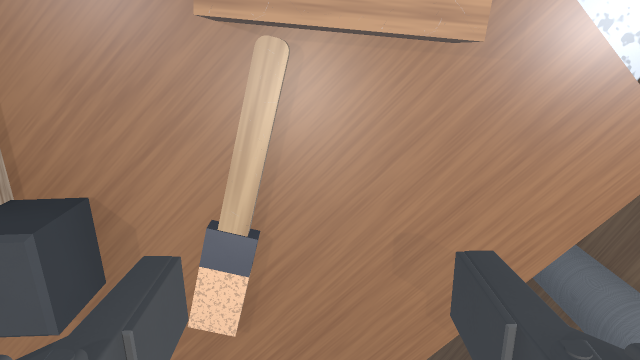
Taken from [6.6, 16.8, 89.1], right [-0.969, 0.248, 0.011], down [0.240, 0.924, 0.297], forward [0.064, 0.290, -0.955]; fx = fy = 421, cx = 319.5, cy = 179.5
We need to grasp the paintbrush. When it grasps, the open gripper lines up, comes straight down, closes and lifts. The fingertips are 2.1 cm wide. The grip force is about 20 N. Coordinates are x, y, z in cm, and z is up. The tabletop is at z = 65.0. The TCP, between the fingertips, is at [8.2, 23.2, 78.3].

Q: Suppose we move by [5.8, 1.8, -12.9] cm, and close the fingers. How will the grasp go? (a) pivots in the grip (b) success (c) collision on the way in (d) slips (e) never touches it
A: b

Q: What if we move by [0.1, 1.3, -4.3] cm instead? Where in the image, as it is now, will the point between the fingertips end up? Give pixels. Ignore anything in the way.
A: [323, 256]

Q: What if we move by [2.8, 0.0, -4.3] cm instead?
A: [250, 243]
